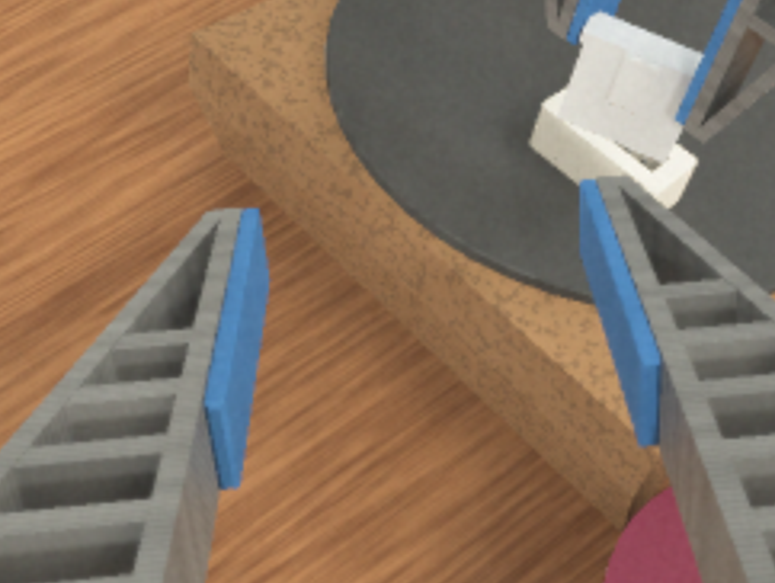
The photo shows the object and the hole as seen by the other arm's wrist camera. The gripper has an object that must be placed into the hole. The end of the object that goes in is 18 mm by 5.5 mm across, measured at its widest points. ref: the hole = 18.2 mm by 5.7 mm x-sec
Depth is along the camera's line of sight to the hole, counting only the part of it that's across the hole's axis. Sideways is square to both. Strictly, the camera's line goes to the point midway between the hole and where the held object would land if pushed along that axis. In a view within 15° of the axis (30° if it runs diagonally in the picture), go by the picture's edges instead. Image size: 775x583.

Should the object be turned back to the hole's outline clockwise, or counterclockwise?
clockwise
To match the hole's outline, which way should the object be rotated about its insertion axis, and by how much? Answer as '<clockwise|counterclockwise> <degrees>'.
clockwise 21
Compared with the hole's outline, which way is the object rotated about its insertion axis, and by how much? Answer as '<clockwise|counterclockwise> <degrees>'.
counterclockwise 21
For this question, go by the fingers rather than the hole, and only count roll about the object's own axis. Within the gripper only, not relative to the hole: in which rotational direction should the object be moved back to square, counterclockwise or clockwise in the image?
Clockwise
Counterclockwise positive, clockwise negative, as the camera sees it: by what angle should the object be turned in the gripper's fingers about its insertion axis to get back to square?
-21°
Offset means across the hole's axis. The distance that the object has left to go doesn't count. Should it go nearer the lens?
No
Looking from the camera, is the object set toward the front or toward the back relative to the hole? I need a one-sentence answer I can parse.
It is set toward the front.
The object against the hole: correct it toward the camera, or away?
away
